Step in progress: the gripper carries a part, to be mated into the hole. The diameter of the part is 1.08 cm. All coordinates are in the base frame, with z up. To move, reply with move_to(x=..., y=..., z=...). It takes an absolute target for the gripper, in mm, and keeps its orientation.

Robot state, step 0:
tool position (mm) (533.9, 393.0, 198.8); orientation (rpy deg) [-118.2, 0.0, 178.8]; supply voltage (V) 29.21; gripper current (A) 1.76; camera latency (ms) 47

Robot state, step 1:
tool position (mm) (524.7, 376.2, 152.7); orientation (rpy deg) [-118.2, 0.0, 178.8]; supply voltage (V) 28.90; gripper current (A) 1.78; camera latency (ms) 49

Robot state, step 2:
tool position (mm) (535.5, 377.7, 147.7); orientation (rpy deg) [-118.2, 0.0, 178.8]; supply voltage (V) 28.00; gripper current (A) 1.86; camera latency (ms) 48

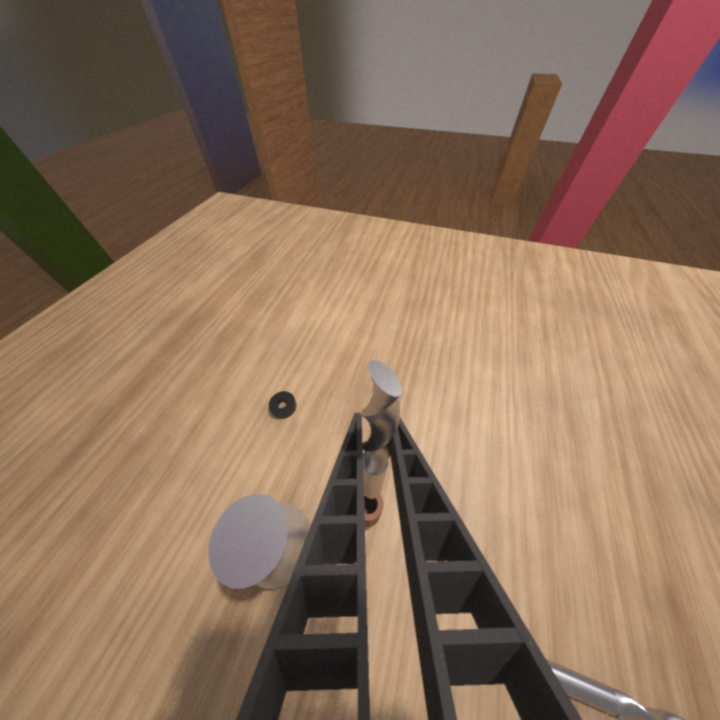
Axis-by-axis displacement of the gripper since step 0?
(1.6, -15.3, -51.1)

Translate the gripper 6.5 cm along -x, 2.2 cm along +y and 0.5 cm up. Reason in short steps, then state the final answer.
Now at (535.5, 377.7, 147.7)
Move by (-65.0, 22.0, 5.0)
x: 535.5 - 65.0 = 470.5
y: 377.7 + 22.0 = 399.7
z: 147.7 + 5.0 = 152.7
Answer: move_to(x=470.5, y=399.7, z=152.7)
